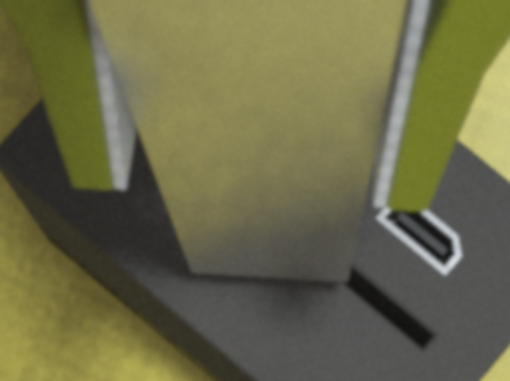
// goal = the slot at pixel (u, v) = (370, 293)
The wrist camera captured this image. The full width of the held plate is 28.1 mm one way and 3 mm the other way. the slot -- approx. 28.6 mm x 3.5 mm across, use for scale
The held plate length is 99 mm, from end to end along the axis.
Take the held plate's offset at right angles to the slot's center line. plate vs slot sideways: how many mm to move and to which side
19 mm, right
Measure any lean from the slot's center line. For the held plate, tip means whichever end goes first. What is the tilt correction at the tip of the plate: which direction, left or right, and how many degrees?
Left, 2°
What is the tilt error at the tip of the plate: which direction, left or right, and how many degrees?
Right, 2°
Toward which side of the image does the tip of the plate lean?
Right
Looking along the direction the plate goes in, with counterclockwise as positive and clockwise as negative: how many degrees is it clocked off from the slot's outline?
36°
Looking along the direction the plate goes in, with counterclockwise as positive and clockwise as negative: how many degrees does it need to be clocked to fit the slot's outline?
-36°
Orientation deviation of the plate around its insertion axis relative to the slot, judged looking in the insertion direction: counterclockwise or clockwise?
counterclockwise
